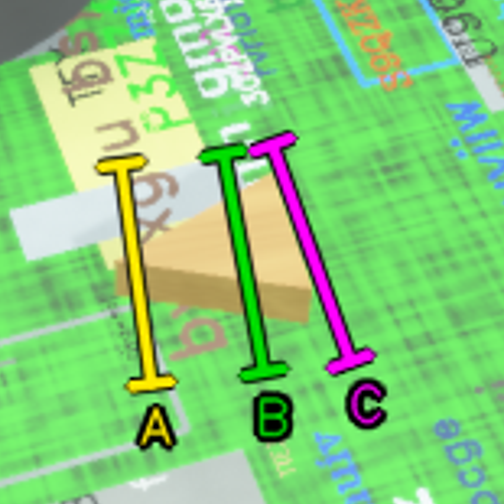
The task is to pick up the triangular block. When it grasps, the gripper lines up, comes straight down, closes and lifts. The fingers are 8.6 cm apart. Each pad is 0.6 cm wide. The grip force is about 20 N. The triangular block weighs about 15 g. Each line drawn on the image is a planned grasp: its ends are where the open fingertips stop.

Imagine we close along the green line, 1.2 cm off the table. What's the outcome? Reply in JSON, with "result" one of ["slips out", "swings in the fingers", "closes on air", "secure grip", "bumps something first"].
{"result": "secure grip"}
